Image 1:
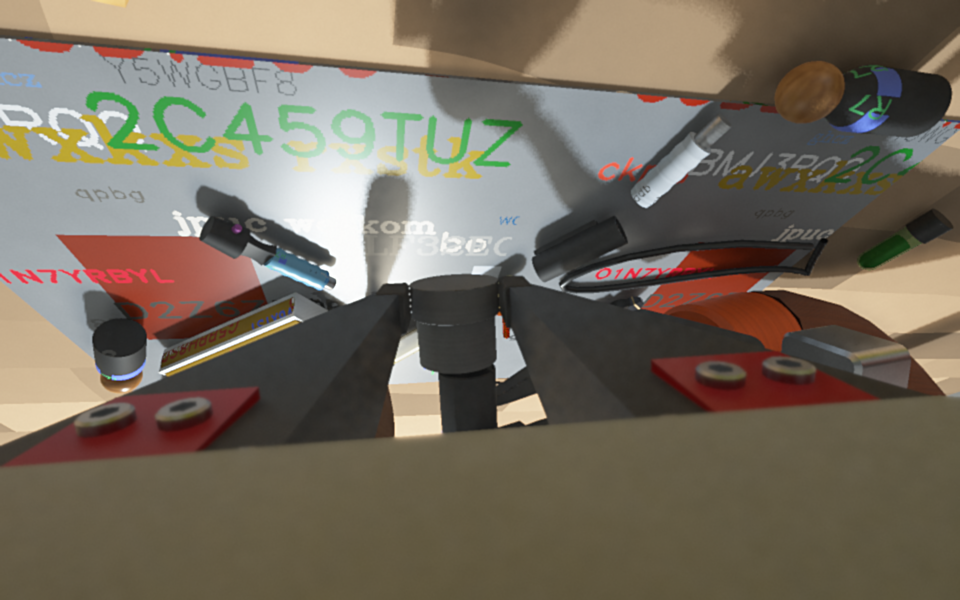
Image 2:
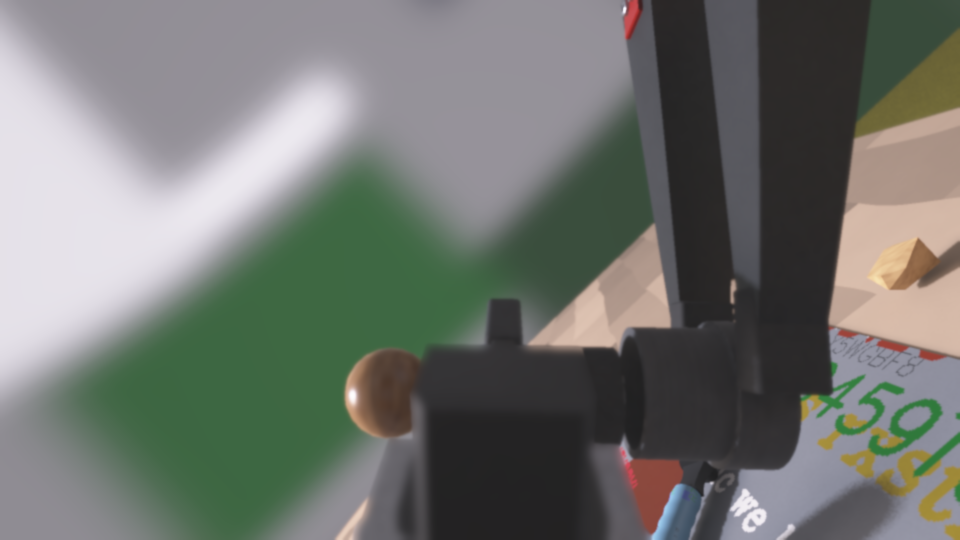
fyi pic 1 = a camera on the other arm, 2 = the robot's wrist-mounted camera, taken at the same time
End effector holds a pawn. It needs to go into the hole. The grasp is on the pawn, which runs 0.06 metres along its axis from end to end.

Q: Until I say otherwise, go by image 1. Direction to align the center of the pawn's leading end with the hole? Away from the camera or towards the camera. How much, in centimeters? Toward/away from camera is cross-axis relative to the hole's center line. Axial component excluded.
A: 0.1 cm towards
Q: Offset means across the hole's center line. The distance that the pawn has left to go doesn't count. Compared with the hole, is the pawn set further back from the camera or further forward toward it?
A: Further back
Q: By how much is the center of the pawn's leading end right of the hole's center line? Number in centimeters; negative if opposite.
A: +0.3
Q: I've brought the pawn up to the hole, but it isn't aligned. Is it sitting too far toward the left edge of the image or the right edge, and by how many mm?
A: The right edge, 3 mm
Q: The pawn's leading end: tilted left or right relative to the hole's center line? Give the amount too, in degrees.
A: 0°
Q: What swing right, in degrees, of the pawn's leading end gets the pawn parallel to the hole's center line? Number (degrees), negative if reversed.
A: 0
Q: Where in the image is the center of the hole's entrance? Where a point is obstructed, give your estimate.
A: (458, 358)
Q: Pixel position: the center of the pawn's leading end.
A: (466, 367)
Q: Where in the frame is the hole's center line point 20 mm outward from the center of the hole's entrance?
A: (461, 408)
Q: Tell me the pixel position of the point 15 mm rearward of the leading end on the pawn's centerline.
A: (468, 404)
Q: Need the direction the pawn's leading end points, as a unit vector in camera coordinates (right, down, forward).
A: [-0.04, -0.97, -0.22]
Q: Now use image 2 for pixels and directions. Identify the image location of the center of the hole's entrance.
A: (630, 391)
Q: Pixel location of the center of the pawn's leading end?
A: (615, 397)
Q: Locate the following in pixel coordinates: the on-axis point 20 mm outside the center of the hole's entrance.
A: (540, 389)
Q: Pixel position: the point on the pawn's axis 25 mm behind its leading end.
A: (501, 394)
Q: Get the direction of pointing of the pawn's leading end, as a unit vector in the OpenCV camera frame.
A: [1.00, 0.01, -0.05]
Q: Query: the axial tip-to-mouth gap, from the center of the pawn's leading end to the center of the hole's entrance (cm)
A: 0.4
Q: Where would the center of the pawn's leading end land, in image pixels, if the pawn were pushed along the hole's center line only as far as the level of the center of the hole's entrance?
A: (633, 397)
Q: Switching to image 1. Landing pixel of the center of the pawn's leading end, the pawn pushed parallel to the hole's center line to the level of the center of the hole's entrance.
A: (466, 357)
